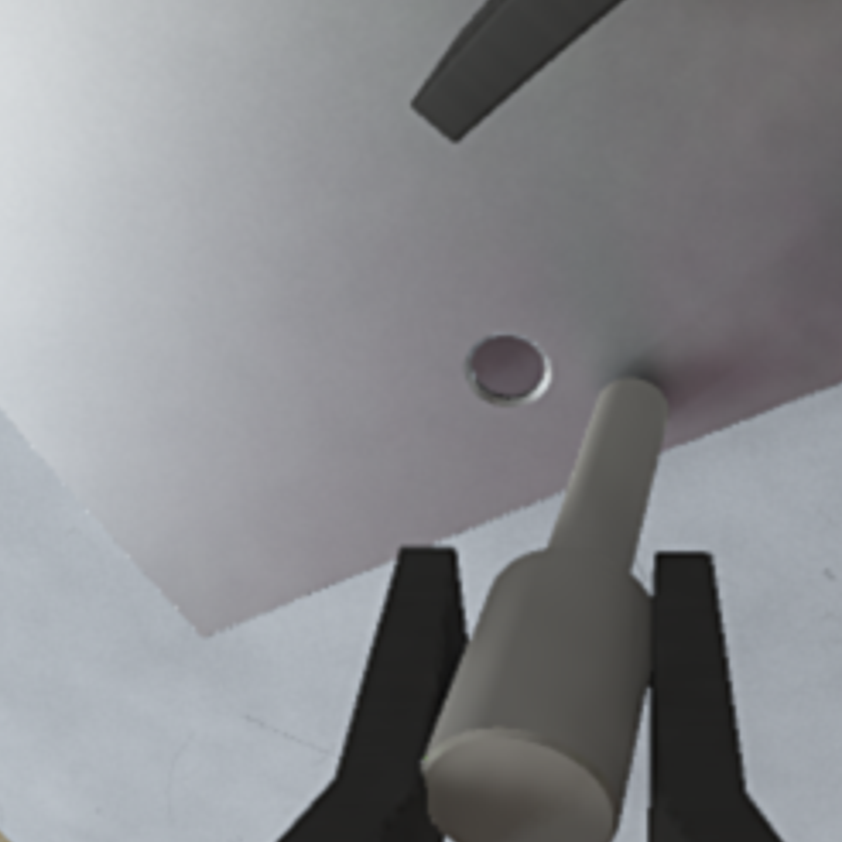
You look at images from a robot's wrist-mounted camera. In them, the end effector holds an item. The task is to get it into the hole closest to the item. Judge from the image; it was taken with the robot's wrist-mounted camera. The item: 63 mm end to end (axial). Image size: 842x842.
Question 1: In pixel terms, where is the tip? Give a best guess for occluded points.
(632, 410)
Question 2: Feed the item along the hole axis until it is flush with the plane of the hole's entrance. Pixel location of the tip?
(632, 399)
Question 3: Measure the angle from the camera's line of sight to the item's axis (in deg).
30°
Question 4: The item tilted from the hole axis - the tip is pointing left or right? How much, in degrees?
right, 8°
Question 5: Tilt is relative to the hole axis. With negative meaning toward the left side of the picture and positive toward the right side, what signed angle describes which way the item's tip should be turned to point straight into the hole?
-8°
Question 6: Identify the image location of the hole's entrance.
(507, 370)
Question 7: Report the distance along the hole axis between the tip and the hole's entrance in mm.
2.5 mm
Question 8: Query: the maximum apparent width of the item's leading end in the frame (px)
73 px
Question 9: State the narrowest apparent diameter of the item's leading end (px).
63 px
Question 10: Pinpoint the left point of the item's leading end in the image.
(596, 404)
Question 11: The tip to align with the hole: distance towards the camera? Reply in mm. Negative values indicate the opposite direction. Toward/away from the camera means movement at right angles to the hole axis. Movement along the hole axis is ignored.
+2.3
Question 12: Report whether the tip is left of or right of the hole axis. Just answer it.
right
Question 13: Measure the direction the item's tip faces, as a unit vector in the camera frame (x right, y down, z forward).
[0.17, -0.59, 0.79]
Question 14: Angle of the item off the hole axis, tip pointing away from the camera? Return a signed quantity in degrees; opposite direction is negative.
+4
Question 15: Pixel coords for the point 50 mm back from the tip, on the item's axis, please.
(548, 698)
